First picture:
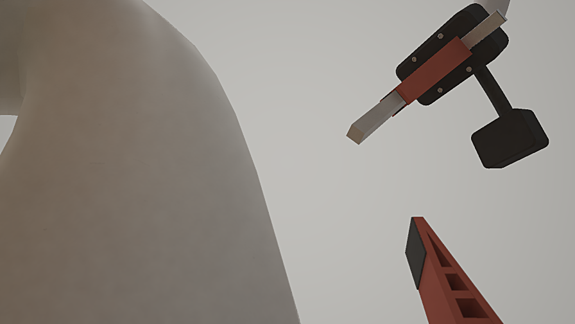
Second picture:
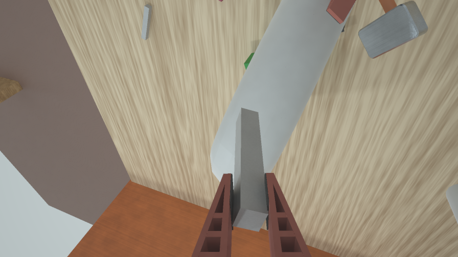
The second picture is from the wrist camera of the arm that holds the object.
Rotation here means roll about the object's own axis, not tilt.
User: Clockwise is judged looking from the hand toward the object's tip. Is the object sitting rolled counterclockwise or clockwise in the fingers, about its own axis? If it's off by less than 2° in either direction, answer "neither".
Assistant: Clockwise
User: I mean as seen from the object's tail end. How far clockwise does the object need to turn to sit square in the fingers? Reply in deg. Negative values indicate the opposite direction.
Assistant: -19
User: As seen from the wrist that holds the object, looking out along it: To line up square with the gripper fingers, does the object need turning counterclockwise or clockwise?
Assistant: Counterclockwise
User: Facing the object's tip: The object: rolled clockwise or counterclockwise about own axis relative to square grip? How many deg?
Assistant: 19° counterclockwise
